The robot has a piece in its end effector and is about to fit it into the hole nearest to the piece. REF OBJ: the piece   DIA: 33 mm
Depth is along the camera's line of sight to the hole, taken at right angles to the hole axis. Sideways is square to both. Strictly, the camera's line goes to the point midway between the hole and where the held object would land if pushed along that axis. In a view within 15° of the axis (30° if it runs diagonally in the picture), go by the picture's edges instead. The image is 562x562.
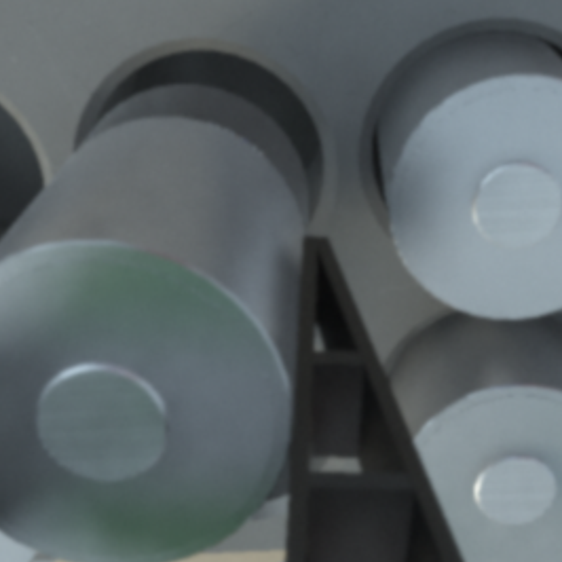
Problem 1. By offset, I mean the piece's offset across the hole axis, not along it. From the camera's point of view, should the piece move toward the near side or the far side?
Toward the near side.
